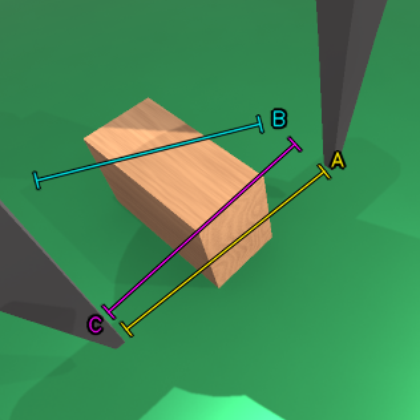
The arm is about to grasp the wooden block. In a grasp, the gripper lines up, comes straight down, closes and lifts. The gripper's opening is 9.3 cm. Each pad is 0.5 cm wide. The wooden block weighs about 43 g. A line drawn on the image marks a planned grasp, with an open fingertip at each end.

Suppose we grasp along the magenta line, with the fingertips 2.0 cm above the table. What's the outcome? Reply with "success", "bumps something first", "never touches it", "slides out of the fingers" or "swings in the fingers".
success
